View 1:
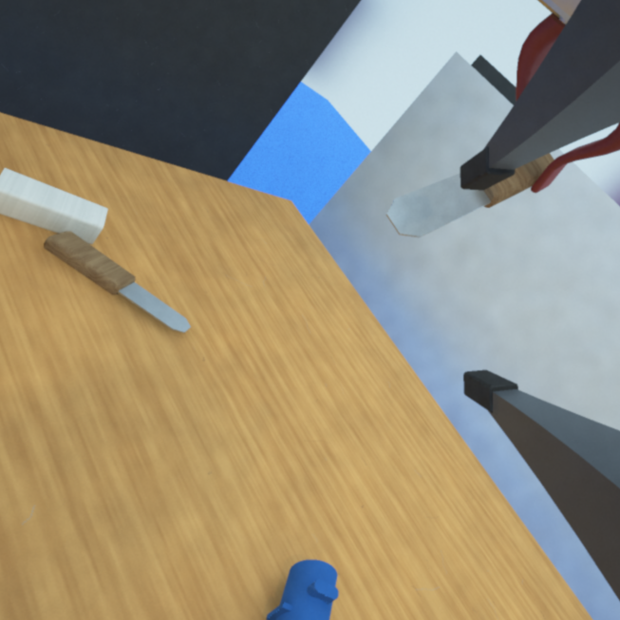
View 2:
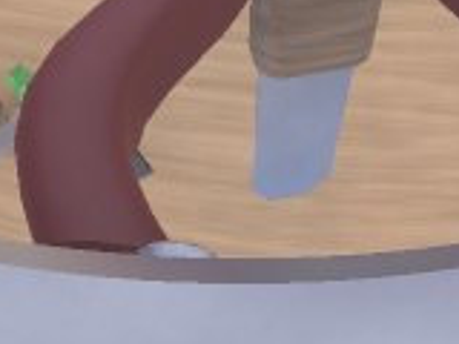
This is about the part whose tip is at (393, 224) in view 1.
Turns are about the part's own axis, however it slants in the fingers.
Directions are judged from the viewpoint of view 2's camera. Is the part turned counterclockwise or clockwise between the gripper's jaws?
Counterclockwise
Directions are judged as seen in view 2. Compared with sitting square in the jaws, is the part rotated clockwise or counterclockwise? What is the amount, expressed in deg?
Counterclockwise, 12°
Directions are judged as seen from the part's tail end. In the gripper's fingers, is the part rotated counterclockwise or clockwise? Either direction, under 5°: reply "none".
Counterclockwise
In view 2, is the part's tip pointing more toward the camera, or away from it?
Away
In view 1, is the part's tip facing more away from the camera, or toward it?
Toward
